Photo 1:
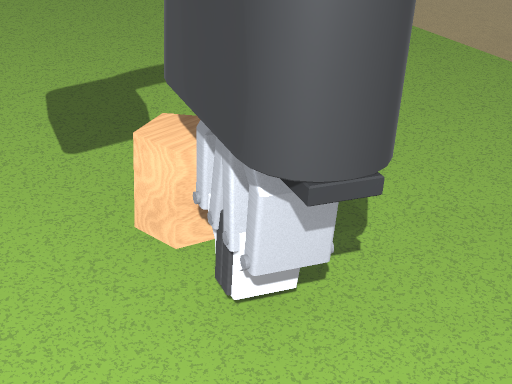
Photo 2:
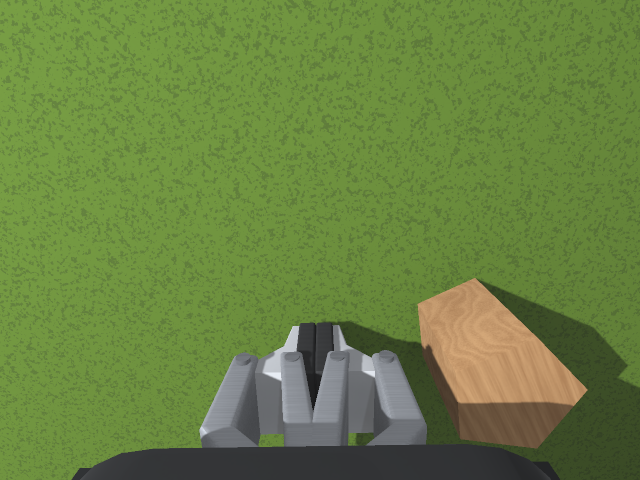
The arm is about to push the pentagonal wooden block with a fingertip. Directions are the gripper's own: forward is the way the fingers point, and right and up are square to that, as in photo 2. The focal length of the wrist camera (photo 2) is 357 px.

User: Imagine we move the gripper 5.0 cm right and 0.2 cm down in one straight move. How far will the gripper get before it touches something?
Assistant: About 1.3 cm

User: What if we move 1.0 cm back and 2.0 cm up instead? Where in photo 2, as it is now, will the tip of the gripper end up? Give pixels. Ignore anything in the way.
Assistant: (314, 318)

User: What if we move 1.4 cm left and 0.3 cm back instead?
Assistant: (279, 357)

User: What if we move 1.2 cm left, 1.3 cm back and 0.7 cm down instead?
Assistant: (283, 394)
